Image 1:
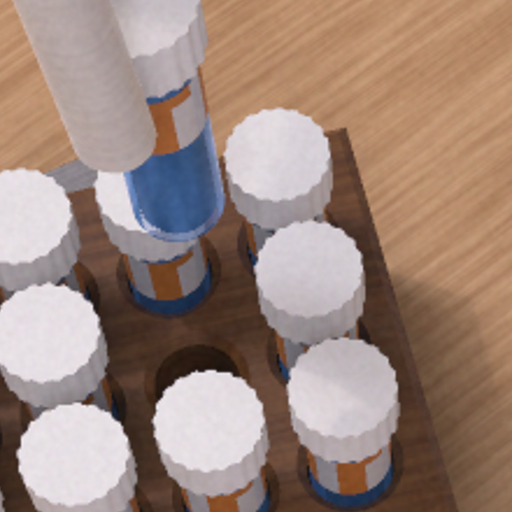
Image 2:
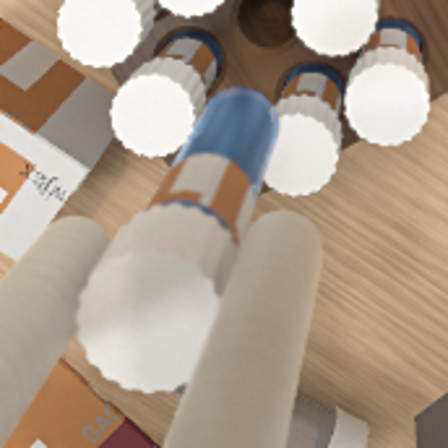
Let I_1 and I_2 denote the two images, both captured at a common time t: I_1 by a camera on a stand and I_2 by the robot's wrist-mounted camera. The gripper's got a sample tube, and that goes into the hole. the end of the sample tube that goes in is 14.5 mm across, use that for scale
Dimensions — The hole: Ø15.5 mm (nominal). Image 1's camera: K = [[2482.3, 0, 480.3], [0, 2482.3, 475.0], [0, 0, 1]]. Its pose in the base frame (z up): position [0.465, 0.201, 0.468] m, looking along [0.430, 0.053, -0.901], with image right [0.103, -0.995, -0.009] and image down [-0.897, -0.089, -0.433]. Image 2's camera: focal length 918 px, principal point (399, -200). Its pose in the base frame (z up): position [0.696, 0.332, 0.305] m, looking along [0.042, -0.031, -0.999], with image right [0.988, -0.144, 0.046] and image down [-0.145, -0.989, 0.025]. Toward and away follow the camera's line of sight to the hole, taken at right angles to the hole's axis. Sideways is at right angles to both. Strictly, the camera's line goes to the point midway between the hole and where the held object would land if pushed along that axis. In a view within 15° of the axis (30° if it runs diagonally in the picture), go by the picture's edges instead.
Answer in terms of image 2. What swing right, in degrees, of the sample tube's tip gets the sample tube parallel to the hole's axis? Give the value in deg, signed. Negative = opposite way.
0
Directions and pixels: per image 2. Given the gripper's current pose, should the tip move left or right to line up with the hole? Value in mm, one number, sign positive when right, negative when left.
-5
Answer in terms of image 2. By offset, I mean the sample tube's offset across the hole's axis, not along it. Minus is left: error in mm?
5 mm
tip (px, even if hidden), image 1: (178, 203)
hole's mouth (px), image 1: (196, 380)
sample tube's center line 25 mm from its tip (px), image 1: (160, 123)
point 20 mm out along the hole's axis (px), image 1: (185, 332)
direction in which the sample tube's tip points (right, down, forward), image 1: [-0.01, 0.37, 0.93]
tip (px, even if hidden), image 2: (241, 123)
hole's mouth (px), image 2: (267, 19)
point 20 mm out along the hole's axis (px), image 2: (253, 46)
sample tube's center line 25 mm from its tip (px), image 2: (211, 189)
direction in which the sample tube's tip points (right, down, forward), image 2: [0.02, -0.06, 1.00]
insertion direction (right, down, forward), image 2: [0.02, -0.06, 1.00]
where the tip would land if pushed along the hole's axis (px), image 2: (286, 26)
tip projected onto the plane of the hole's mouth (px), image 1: (213, 359)
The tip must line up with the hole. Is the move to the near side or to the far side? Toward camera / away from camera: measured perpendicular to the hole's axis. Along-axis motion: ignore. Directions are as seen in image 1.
near side
